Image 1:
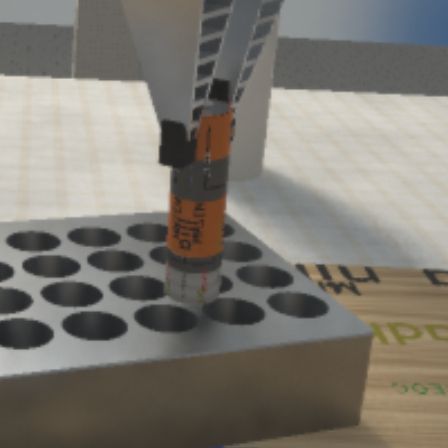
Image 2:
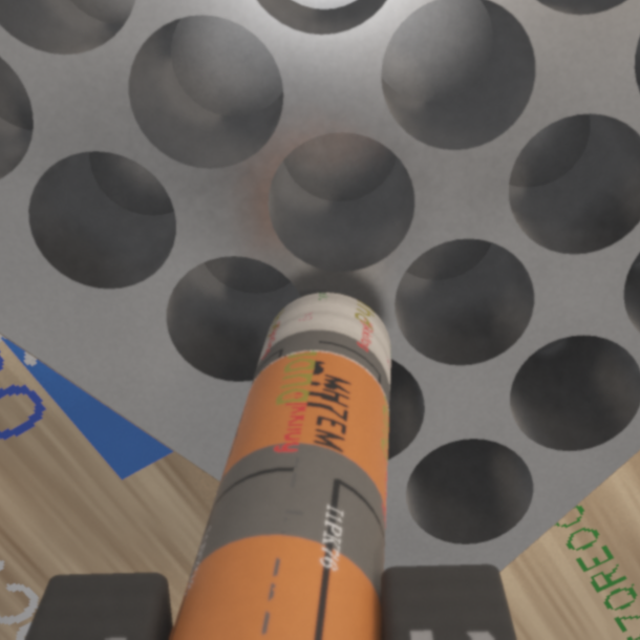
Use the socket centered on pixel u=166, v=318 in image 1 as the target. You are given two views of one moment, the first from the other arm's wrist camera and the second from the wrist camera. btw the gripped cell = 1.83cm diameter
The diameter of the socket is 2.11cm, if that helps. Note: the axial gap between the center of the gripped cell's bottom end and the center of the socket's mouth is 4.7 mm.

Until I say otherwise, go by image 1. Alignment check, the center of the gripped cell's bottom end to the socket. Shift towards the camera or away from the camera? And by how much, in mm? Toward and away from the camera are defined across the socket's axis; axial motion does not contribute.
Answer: 11.8 mm towards
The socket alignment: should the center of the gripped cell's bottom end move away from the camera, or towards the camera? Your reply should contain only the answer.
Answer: Towards
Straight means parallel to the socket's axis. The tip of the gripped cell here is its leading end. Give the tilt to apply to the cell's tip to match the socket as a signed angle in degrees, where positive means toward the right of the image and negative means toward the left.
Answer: -2°
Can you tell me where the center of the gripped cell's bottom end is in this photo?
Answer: (191, 292)
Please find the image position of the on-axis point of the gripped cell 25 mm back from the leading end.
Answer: (196, 224)
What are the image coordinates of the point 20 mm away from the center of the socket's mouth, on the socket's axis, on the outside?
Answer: (170, 261)
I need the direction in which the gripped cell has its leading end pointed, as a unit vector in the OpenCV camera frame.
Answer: [-0.03, 0.92, 0.38]
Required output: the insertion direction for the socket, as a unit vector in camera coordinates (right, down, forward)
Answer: [-0.07, 0.95, 0.31]
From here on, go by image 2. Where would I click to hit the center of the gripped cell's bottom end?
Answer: (328, 348)
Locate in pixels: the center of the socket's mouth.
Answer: (236, 320)
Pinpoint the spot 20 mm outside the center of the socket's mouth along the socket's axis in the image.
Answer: (220, 390)
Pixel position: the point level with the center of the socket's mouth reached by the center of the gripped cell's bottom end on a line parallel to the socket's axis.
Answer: (328, 333)
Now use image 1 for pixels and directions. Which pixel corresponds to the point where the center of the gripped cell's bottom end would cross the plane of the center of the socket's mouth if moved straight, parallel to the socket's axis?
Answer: (190, 305)
